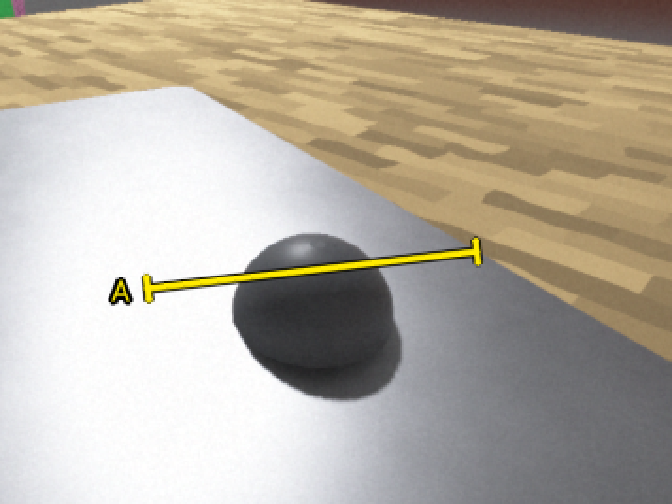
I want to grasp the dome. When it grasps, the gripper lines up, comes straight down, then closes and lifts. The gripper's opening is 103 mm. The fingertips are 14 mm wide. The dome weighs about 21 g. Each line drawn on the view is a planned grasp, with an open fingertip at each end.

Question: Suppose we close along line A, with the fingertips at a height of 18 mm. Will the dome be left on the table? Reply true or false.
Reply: true
